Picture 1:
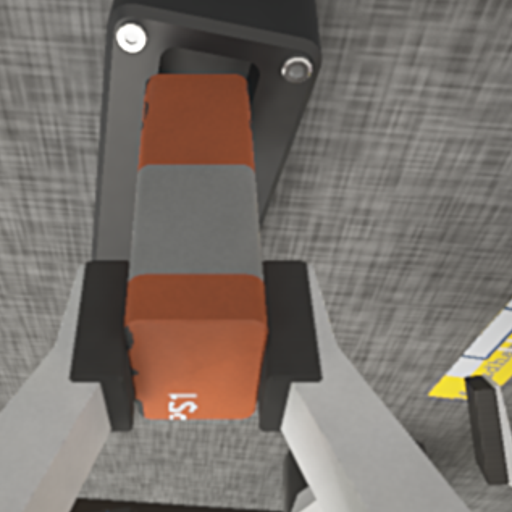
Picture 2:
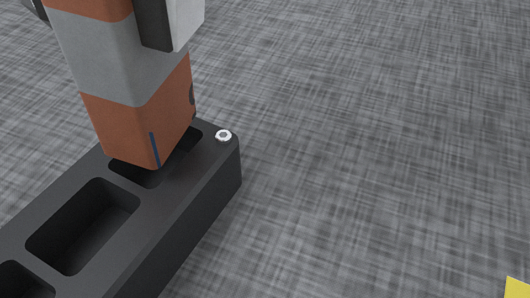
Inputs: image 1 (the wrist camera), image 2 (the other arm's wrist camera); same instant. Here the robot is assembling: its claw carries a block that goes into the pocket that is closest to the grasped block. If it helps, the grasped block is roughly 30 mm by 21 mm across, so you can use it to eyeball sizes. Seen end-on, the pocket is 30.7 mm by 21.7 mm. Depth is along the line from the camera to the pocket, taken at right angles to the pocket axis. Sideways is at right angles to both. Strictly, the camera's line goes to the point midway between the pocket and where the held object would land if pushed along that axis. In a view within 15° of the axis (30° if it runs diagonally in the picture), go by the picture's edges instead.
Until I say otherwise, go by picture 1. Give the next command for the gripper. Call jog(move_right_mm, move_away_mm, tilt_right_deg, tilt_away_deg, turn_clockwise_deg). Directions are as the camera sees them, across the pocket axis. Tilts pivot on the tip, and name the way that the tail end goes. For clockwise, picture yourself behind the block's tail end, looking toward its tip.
jog(0.3, 0.9, -3, 0, 10)
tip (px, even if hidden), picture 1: (196, 134)
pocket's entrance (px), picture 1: (199, 115)
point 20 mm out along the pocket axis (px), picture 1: (195, 173)
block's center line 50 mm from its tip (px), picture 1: (196, 317)
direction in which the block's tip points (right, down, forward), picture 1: [0.00, -0.80, 0.60]
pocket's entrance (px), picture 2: (157, 149)
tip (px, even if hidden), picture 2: (152, 131)
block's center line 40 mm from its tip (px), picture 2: (126, 30)
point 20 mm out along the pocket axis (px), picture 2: (143, 108)
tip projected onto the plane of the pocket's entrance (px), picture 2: (157, 147)
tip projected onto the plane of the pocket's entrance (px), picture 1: (198, 111)
